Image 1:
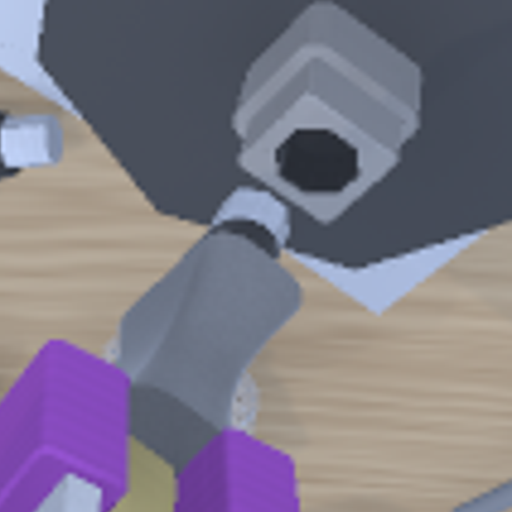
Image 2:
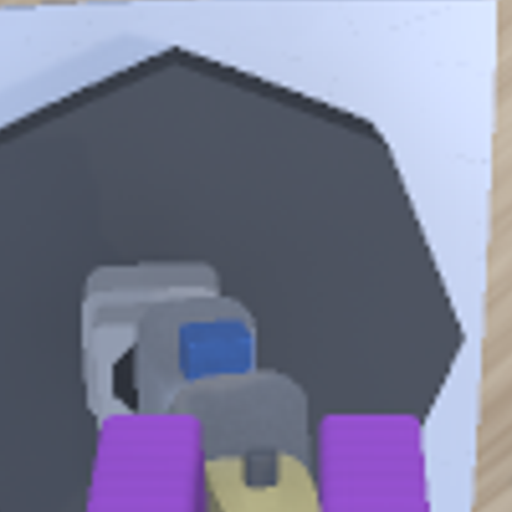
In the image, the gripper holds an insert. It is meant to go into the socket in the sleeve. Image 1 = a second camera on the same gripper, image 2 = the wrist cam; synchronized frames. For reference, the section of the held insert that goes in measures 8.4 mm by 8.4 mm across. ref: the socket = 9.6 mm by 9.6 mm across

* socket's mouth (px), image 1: x=317, y=162
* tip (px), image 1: x=256, y=216
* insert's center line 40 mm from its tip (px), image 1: x=145, y=434
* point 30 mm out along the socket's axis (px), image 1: x=285, y=323
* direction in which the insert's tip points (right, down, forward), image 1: [0.35, -0.72, 0.60]
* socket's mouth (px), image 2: x=151, y=379
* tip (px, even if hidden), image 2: x=172, y=348
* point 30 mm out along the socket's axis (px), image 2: x=148, y=479
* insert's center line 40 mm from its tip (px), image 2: x=230, y=477
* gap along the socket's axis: 7.5 mm
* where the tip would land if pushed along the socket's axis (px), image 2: x=172, y=328
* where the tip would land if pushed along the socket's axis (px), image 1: x=265, y=180

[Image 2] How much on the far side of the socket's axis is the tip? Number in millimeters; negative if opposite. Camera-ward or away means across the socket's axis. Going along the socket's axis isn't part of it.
-7.2

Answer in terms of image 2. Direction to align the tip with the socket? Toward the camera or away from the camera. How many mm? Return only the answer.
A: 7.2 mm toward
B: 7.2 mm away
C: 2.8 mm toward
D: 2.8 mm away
B

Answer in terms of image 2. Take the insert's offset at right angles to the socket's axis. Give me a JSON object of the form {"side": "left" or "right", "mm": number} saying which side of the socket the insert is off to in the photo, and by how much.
{"side": "right", "mm": 2.6}

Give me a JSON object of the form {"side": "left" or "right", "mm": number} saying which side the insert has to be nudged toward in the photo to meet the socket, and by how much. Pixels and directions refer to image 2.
{"side": "left", "mm": 2.6}

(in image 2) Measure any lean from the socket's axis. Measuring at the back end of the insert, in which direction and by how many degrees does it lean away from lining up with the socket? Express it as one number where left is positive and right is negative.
-8°

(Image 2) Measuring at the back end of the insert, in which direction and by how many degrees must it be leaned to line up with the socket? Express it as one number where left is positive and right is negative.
+8°

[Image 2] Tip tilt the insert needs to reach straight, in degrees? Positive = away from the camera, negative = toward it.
-3°

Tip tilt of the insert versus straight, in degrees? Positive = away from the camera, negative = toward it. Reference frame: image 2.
+3°

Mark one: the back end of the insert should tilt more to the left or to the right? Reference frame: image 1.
right

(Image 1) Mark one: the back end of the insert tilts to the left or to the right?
left
